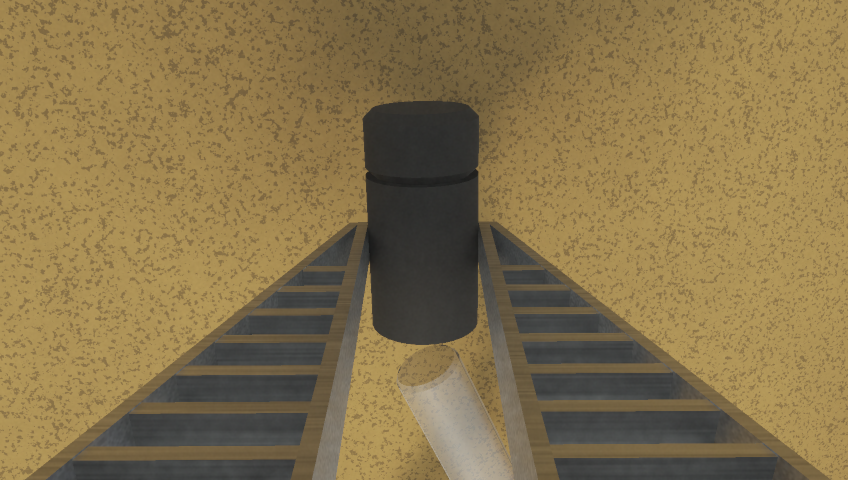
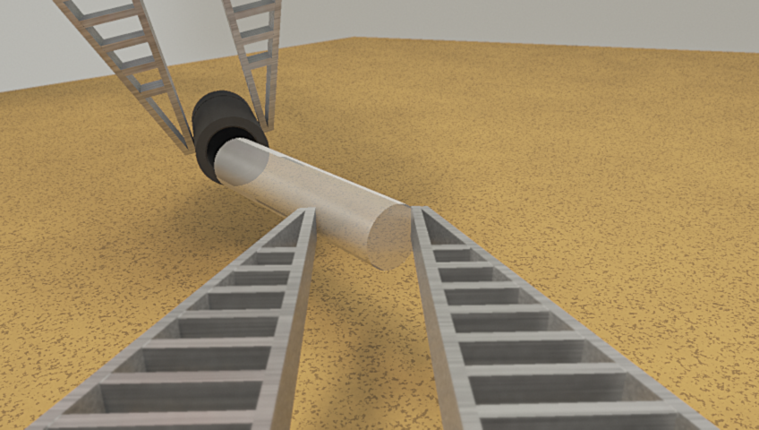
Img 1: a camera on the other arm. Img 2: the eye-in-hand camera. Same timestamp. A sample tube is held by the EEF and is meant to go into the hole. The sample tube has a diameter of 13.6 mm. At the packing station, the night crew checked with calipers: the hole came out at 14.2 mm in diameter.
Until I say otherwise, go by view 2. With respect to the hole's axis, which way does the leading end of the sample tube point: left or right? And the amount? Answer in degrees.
left, 23°

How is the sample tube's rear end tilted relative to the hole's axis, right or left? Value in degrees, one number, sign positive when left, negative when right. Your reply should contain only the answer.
-23

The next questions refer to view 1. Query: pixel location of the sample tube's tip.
(425, 364)

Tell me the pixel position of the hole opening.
(425, 319)

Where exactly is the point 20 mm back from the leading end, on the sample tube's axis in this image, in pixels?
(464, 438)

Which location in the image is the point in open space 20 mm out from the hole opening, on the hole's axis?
(427, 409)

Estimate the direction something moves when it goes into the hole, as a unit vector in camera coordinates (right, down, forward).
[-0.02, -0.95, -0.32]

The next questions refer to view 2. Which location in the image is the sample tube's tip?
(236, 162)

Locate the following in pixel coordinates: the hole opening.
(233, 152)

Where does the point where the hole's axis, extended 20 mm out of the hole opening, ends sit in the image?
(240, 174)

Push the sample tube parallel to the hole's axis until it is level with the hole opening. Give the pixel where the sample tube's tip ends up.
(233, 152)

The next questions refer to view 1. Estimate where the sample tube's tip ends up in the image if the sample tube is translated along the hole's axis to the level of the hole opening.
(424, 319)
